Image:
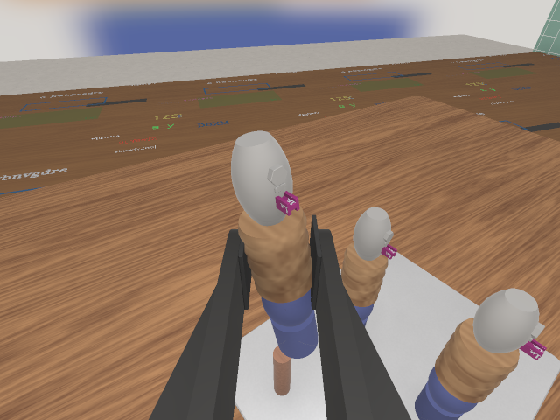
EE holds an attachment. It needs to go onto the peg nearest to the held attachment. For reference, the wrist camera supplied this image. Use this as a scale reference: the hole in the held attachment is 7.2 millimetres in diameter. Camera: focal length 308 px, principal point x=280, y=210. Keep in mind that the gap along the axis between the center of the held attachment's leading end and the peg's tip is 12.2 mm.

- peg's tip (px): x=282, y=353
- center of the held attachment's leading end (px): x=297, y=339
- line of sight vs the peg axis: 27 deg
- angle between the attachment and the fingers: 91 deg
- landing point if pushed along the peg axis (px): x=296, y=357
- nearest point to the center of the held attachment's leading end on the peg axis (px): x=282, y=335
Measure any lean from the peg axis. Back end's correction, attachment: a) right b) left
a
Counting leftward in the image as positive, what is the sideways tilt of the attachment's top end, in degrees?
9°
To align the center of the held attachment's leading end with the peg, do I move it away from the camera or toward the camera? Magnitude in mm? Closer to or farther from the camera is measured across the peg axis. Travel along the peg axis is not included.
away, 1.0 mm
